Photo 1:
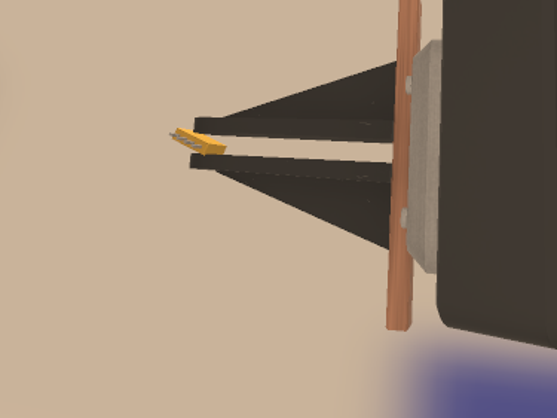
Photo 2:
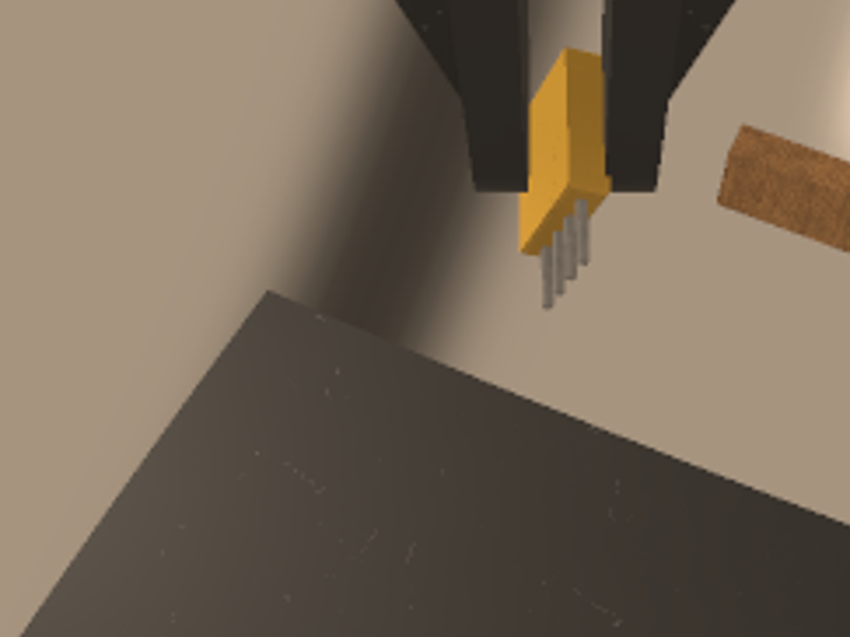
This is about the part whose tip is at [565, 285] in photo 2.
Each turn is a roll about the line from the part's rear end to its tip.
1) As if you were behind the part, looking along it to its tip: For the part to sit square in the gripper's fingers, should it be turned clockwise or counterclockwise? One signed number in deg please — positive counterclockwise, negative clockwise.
-21.8
